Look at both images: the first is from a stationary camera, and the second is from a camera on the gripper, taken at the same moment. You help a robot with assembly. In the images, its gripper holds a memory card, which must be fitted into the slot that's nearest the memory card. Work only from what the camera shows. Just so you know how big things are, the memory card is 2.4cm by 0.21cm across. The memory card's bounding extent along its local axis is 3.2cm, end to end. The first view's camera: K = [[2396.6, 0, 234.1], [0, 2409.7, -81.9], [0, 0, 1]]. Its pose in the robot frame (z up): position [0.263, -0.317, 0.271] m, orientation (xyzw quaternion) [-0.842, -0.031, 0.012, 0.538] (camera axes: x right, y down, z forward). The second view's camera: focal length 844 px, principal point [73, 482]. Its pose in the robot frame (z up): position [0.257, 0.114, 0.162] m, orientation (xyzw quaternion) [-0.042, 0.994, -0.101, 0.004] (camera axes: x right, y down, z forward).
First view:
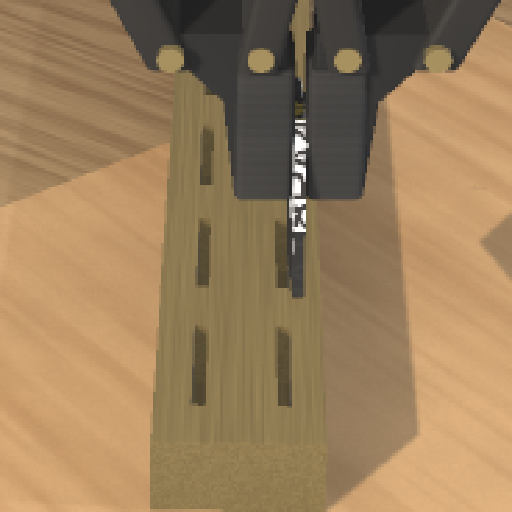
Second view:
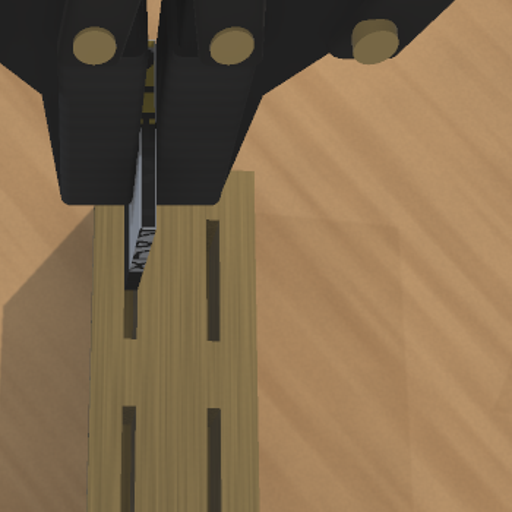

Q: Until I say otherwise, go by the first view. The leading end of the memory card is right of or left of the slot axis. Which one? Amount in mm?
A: 1.5 mm right
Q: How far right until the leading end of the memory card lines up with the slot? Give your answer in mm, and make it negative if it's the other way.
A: -1.5
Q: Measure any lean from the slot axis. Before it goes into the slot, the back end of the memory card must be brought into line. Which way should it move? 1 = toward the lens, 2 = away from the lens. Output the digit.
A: 1
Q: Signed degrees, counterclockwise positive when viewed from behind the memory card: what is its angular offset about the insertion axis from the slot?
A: +2
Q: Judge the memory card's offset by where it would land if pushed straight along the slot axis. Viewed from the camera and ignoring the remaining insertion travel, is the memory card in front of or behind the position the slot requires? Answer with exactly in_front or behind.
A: in_front
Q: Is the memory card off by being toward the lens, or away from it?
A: Toward the lens, 0.7 mm.
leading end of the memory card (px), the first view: [294, 270]
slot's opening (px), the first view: [284, 365]
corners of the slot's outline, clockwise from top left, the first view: [276, 326], [290, 326], [292, 406], [277, 406]
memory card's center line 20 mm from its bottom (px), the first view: [296, 163]
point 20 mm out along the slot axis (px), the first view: [286, 271]
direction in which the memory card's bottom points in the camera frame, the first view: [-0.01, 0.97, 0.25]
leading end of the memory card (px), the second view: [130, 217]
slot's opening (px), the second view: [131, 277]
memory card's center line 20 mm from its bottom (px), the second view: [140, 170]
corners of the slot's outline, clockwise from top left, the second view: [125, 217], [138, 217], [136, 339], [123, 338]
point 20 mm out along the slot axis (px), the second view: [139, 223]
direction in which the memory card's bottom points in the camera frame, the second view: [0.00, 0.02, 1.00]
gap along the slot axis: 20.7 mm
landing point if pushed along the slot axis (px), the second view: [123, 273]
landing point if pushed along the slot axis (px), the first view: [292, 367]
